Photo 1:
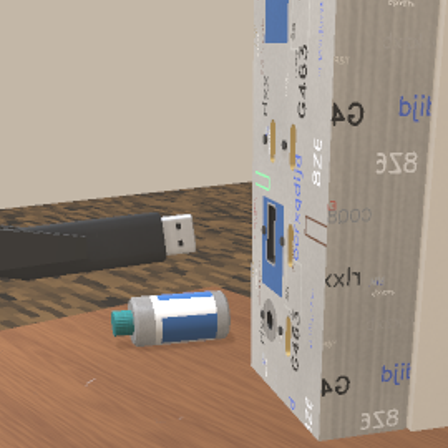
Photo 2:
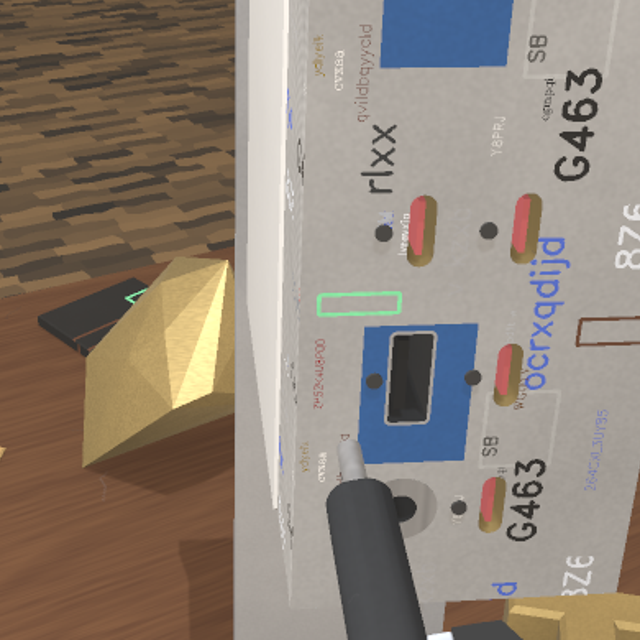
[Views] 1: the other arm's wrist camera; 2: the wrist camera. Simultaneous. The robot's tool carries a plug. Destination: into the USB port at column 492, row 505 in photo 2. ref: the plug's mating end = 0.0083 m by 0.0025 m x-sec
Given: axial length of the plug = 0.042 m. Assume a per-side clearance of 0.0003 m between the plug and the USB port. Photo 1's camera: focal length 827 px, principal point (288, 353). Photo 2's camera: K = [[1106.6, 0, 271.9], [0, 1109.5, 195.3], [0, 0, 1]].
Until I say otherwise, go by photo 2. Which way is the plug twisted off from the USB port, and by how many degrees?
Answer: Counterclockwise, 9°

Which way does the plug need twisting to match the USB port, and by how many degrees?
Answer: Clockwise, 9°

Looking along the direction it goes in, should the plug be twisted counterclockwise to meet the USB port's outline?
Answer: No.

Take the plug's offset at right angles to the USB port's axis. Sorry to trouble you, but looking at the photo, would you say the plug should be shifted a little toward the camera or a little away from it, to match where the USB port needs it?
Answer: away

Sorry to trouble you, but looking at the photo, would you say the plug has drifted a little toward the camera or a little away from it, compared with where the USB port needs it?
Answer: toward

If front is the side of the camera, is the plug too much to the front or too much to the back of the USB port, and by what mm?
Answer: Too much to the front, 24.3 mm.

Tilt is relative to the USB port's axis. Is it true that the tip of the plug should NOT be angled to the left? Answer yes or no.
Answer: no

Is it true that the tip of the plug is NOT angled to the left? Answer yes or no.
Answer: yes

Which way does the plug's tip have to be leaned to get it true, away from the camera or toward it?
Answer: Away

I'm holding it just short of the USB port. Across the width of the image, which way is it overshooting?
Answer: To the left.

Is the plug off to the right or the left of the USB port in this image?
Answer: The left
